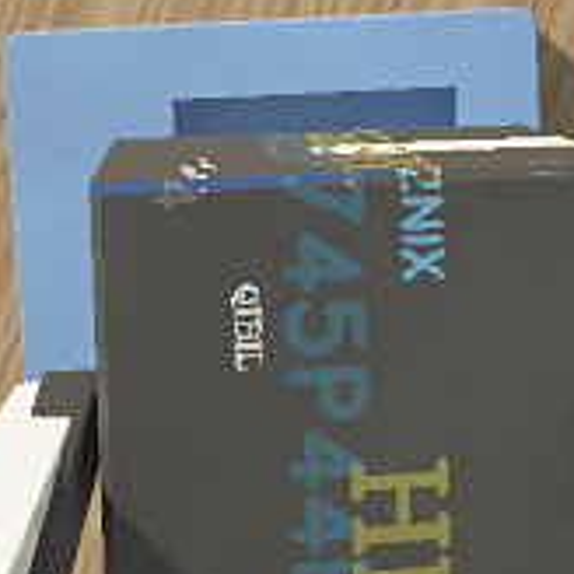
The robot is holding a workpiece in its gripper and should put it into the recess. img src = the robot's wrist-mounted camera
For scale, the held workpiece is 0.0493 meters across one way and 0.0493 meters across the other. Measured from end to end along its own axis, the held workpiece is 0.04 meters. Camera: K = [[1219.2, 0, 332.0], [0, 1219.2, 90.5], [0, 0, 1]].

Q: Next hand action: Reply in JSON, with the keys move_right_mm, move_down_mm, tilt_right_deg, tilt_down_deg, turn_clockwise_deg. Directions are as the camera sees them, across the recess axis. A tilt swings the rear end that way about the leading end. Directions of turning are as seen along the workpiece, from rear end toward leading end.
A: {"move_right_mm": -2.6, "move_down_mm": 1.0, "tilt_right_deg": -8, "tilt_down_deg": 1, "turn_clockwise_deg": -1}
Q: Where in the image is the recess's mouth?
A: (321, 234)
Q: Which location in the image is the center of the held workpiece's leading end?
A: (327, 332)
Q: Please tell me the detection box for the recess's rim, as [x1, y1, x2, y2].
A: [171, 86, 469, 378]
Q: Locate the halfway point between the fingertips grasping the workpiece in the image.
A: (364, 392)
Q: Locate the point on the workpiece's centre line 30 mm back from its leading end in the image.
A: (362, 411)
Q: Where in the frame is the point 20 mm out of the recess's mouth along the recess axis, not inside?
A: (317, 258)
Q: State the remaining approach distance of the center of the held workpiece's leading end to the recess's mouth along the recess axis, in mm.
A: Unclear from nearly end-on: about 63 to 86 mm. A side view would settle it.
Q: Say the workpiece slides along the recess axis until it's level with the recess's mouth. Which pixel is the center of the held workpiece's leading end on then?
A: (336, 228)
